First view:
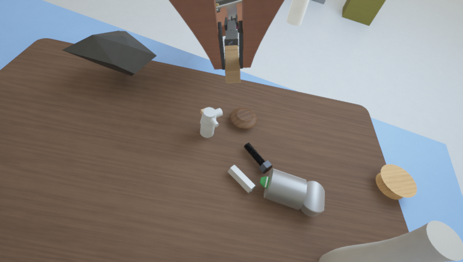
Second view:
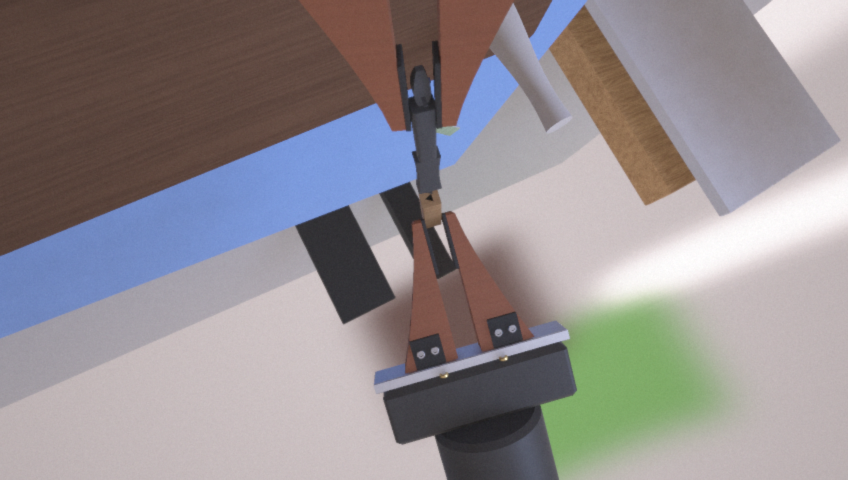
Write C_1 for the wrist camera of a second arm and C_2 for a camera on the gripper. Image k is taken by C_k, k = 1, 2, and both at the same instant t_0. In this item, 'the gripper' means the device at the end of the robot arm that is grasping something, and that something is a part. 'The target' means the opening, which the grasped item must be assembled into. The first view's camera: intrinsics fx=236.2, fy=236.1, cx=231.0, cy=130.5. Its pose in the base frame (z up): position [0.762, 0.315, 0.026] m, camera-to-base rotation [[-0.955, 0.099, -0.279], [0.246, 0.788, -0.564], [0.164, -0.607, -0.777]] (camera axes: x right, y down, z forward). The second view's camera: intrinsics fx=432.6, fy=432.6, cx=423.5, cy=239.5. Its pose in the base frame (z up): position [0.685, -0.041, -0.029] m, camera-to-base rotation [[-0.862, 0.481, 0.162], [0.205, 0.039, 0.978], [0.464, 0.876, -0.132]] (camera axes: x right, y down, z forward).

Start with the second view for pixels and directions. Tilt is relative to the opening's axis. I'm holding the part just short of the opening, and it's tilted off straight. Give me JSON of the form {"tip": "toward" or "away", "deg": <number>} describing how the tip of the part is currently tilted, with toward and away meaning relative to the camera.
{"tip": "toward", "deg": 8}

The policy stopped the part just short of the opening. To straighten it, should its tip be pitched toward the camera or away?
Its tip should be pitched away from the camera.

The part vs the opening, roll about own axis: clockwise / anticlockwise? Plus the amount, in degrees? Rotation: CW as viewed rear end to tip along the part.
Can't tell exactly from this view: somewhere between 12° clockwise and 22° anticlockwise. A closer look or another angle would help.

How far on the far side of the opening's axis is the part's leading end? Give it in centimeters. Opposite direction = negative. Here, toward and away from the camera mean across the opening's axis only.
-0.02
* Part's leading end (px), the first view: x=231, y=45
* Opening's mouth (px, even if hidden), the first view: x=231, y=51
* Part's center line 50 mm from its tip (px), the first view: x=231, y=28
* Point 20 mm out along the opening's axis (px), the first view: x=230, y=39
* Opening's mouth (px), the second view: x=429, y=198
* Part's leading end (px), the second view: x=429, y=191
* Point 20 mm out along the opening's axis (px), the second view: x=428, y=182
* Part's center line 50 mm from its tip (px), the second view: x=423, y=125
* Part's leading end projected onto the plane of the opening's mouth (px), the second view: x=429, y=198
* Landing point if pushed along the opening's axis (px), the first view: x=231, y=51
